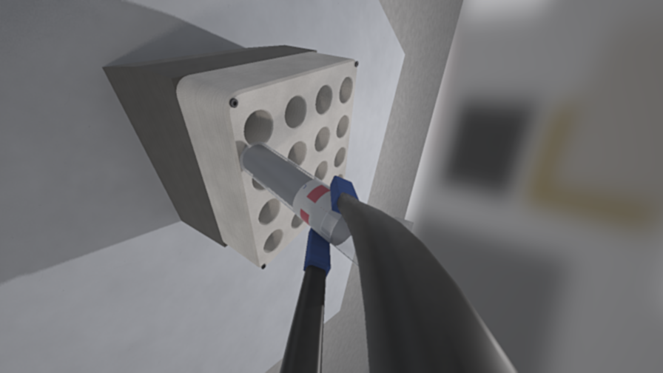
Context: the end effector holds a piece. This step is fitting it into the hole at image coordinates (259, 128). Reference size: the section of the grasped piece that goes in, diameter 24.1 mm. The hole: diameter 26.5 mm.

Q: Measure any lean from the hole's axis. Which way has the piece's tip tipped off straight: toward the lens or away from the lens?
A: Away from the lens, by 9°.

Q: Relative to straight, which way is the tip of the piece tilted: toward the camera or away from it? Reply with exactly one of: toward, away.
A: away

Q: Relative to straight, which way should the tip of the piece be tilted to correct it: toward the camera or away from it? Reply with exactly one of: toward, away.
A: toward

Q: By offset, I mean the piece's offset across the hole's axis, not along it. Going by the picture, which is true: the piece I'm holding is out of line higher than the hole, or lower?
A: lower

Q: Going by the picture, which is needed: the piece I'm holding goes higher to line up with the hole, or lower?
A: higher

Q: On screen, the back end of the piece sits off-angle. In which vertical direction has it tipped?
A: Down
